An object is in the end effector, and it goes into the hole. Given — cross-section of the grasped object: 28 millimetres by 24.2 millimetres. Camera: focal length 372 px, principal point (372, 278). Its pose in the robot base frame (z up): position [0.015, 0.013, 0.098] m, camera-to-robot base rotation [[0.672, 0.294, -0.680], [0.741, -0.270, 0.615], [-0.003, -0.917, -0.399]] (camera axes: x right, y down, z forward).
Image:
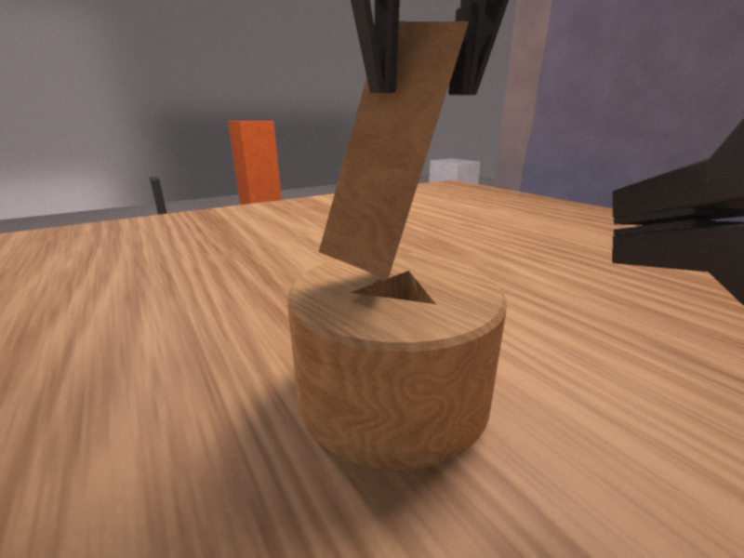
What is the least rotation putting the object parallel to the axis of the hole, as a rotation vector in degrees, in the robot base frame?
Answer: [22, -1, 0]
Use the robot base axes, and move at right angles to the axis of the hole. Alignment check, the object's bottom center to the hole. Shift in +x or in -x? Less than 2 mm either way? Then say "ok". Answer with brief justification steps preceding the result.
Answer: Move right ≈ 11.4 mm, along [0.69, 0.72, 0.00]
Move away from the camera ≈ -3.4 mm, along [-0.72, 0.69, 0.00]
x: 11.4 × 0.69 + -3.4 × -0.72 = 10.3 mm
Answer: +x
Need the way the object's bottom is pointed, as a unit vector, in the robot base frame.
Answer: [-0.02, -0.37, -0.93]
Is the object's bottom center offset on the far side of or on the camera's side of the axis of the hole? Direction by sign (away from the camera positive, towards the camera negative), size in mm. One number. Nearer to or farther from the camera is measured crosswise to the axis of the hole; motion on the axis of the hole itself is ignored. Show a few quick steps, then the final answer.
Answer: Bottom at (364, 265), hole at (398, 287)
Gap along the axis ≈ 6.5 mm
Pushed straight in, it lands at (364, 283)
Its miss has a component of 4.2 px away from the camera
Scale that way ≈ 1.23 px/mm
Offset = 4.2 / 1.23 = 3.4 mm
Answer: 3.4
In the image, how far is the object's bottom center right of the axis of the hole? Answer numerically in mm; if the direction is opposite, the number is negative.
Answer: -11.4
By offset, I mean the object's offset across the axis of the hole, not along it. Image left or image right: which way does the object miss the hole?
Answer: Image left
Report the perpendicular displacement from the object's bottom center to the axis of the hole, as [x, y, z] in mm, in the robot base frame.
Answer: [10.3, 5.8, 0.0]
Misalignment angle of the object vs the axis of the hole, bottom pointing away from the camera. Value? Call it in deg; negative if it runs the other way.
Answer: -14
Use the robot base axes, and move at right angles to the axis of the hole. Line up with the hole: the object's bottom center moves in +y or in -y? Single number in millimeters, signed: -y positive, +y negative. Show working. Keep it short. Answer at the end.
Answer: Move right ≈ 11.4 mm, along [0.69, 0.72, 0.00]
Move away from the camera ≈ -3.4 mm, along [-0.72, 0.69, 0.00]
y: 11.4 × 0.72 + -3.4 × 0.69 = 5.9 mm
Answer: -5.9
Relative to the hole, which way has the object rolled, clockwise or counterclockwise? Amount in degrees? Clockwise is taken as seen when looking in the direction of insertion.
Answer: 16° clockwise
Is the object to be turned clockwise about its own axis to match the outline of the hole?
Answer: no
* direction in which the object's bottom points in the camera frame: [-0.29, 0.94, 0.16]
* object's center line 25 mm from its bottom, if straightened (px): (363, 190)
